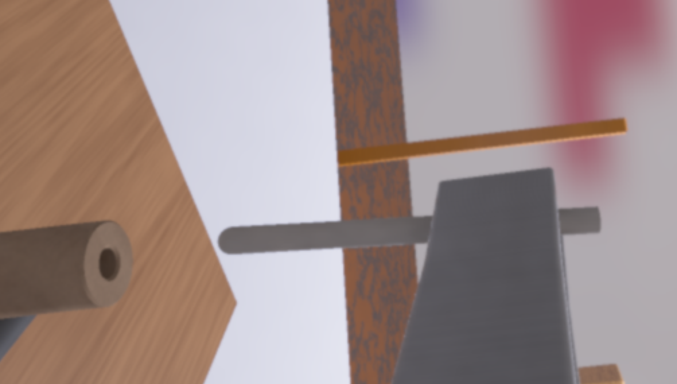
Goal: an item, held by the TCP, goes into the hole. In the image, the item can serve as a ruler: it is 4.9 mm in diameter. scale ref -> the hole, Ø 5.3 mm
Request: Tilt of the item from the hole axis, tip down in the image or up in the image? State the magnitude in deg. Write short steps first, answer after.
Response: Tip at [218, 241]
50 mm back along its center line: [501, 225]
If it were straight, that would be at [500, 209]
The difference has a component of 15.6 px down in the image
At about 5.71 px/mm, that's 15.6 / 5.71 = 2.7 mm
Its tail end leans asin(2.7 / 50) = 3° that way, so its tip points up in the image
So: 3 deg up
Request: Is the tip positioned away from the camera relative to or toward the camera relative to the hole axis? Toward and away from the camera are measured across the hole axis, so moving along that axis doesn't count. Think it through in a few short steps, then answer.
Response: Tip at [218, 241], hole at [109, 262]
Gap along the axis ≈ 18.4 mm
Pushed straight in, it lands at [116, 252]
Its miss has a component of 6.4 px away from the camera
Scale that way ≈ 3.45 px/mm
Offset = 6.4 / 3.45 = 1.9 mm
So: away
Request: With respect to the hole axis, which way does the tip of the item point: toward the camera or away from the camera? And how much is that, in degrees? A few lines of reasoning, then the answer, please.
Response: If it were straight, the item would be seen about 65° from end-on
It's seen about 74° from end-on
Its tail end leans 74 - 65 = 9° away from the camera, so its tip points toward the camera
So: 9 deg toward
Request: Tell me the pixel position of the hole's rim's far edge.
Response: [118, 261]
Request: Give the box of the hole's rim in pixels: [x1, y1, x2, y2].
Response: [100, 247, 118, 278]
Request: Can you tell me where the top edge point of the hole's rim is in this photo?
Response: [109, 247]
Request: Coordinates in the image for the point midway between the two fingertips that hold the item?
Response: [501, 207]
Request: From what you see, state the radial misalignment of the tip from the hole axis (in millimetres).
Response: 2.5
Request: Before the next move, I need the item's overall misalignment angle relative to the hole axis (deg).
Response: 9
